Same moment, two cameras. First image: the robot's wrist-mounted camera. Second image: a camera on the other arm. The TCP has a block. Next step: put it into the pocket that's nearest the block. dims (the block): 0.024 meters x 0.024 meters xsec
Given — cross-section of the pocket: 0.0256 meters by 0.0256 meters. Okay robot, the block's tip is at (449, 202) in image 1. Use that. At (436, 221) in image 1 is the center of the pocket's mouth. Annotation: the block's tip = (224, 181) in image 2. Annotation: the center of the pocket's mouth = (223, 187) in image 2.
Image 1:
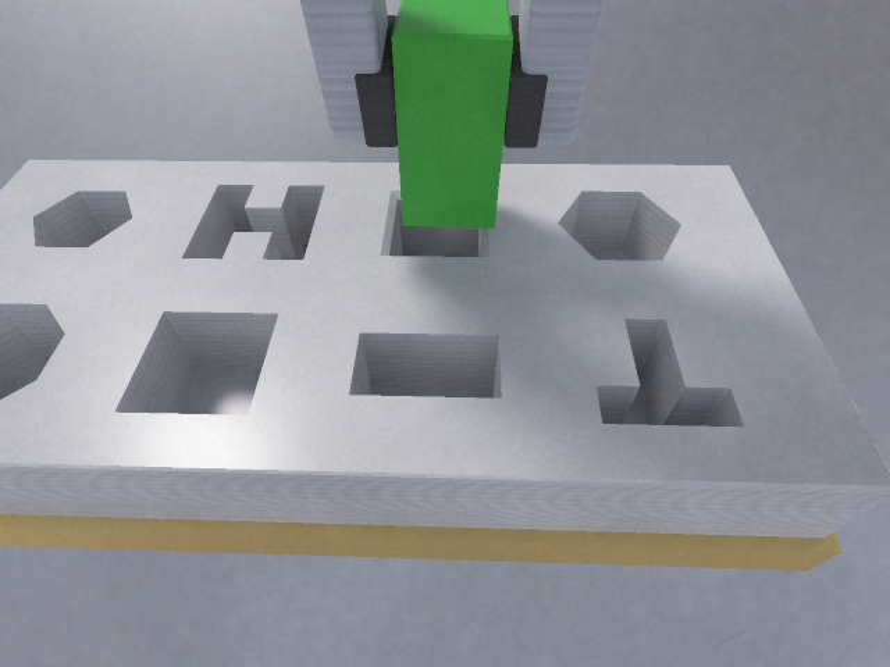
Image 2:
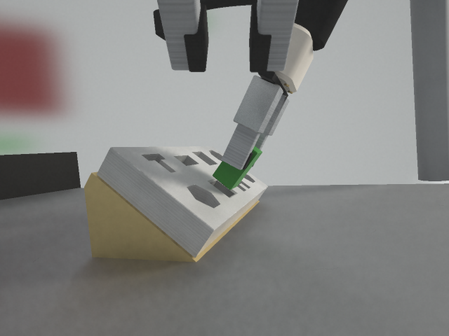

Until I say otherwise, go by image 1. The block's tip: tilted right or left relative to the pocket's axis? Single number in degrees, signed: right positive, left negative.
-1
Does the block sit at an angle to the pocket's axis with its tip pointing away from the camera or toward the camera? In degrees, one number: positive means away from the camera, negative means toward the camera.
-2
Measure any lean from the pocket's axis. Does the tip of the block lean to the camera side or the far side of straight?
It leans to the camera side, by 2°.
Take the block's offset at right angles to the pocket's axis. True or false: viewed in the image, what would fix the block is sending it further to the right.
False
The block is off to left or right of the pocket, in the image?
Right
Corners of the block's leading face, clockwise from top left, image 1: (412, 178), (489, 181), (491, 228), (405, 226)
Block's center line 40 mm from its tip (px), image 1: (453, 49)
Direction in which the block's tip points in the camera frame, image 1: [-0.01, 0.66, 0.75]
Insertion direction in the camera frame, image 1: [0.01, 0.63, 0.77]
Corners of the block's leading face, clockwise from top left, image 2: (212, 176), (220, 173), (236, 186), (229, 190)
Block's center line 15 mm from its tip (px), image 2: (232, 170)
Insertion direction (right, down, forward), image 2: [-0.53, 0.81, 0.25]
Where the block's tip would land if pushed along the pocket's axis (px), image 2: (221, 187)
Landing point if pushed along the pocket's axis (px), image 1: (449, 224)
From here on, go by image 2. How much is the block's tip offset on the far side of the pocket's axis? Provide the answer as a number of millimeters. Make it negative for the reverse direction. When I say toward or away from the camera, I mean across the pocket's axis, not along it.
-3.5
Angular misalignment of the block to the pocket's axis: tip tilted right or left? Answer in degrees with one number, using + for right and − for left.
-2
